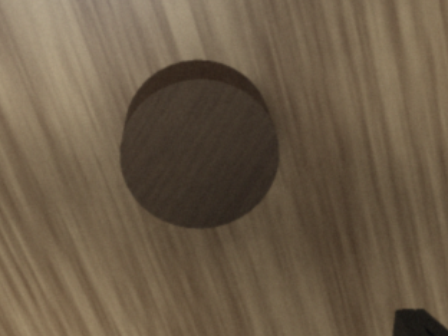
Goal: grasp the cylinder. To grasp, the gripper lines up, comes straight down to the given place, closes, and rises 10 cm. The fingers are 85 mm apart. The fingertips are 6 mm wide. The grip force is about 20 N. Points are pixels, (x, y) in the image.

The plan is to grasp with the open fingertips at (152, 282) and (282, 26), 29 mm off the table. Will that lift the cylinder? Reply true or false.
false
